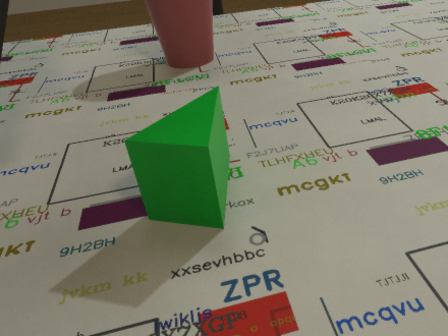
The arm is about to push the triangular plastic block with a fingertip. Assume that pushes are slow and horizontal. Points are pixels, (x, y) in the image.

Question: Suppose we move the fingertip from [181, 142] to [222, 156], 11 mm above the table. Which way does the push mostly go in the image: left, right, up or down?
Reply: right

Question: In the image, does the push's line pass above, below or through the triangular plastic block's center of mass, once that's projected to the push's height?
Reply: Above it

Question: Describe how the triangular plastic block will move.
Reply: It slides, and turns clockwise by about 20° (seen from above).
